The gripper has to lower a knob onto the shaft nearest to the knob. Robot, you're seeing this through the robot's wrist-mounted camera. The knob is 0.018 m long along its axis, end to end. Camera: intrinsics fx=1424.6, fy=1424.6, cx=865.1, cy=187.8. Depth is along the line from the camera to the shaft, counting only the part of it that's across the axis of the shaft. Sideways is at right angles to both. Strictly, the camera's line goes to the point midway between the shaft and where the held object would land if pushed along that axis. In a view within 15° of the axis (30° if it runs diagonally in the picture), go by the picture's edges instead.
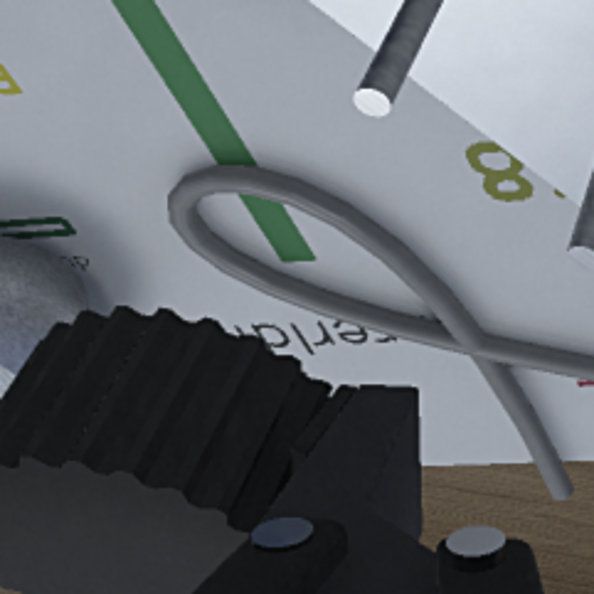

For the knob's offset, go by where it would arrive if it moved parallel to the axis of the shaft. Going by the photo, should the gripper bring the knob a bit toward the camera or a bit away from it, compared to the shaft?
A bit away from the camera, 4.9 mm.
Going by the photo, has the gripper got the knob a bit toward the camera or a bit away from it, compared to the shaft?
A bit toward the camera, 4.9 mm.
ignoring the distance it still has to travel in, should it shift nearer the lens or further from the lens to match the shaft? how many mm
further from the lens, 4.9 mm
